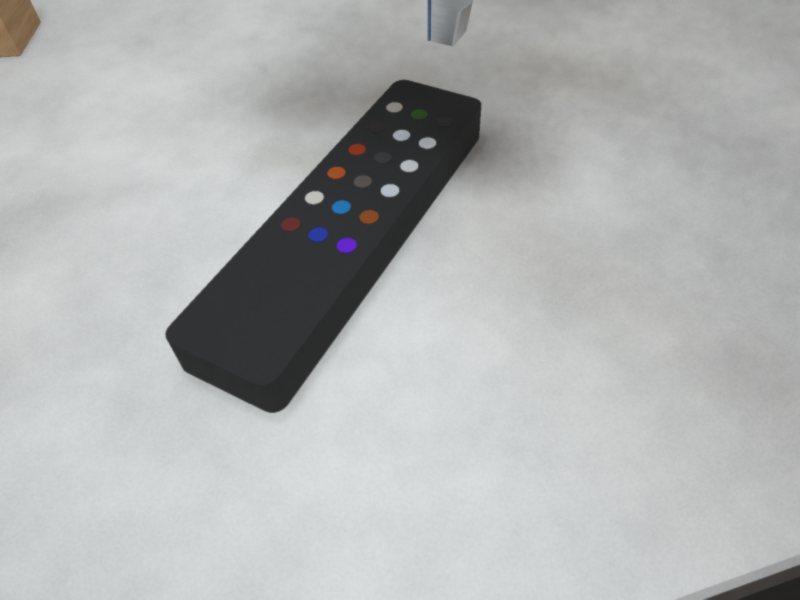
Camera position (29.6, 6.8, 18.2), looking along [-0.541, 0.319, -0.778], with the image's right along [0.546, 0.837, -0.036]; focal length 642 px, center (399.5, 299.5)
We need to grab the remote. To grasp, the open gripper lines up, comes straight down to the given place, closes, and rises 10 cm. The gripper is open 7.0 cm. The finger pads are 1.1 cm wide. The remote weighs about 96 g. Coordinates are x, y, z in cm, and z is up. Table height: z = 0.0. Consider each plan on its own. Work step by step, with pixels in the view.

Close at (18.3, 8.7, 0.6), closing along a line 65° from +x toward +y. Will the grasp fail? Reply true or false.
Open fingertips: (163, 405) and (383, 375)
Their height above the table: 0.6 cm
Way in: clear.
The fingers overlap it by 1.1 cm from their tips.
They only catch its edge, so the first finger pushes it aside.
Answer: true

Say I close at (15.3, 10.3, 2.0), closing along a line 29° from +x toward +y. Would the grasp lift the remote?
Open fingertips: (187, 247) and (359, 318)
Their height above the table: 2.0 cm
Way in: clear.
Between the pads: nothing. They close 0.3 cm short of it.
Answer: No

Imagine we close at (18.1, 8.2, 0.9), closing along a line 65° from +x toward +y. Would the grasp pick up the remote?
Open fingertips: (143, 405) and (367, 374)
Their height above the table: 0.9 cm
Way in: clear.
The fingers overlap it by 0.8 cm from their tips.
They meet a corner or a slope.
That's too steep for friction to hold.
Answer: No.

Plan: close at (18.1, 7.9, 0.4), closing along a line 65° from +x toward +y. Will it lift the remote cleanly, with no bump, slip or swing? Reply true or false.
Open fingertips: (140, 418) and (361, 388)
Their height above the table: 0.4 cm
Way in: clear.
The fingers overlap it by 1.3 cm from their tips.
They only catch its edge, so the first finger pushes it aside.
Answer: false

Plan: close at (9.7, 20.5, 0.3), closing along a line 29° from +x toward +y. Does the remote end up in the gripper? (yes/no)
Open fingertips: (359, 110) and (498, 151)
Their height above the table: 0.3 cm
Way in: clear.
The fingers overlap it by 1.4 cm from their tips.
Width at the pads: 4.2 cm
Once gripped, the pads press on it head-on.
Weight: about 96 g
Center of mass: (349, 217), 6.9 cm horizontally from the middle of where it's gripped
The pads can hold that.
Answer: yes

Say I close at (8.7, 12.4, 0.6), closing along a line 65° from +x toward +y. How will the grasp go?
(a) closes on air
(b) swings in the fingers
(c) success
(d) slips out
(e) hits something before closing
Open fingertips: (168, 191) and (337, 172)
Their height above the table: 0.6 cm
Way in: a finger hits the remote at (335, 145).
Answer: e
